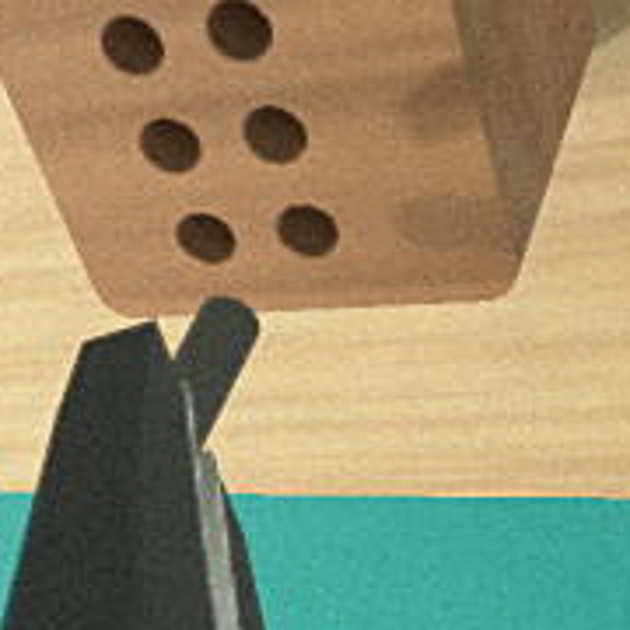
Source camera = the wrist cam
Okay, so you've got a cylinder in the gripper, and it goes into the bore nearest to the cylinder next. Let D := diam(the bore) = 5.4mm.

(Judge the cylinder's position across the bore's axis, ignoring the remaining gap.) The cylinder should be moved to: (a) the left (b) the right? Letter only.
b
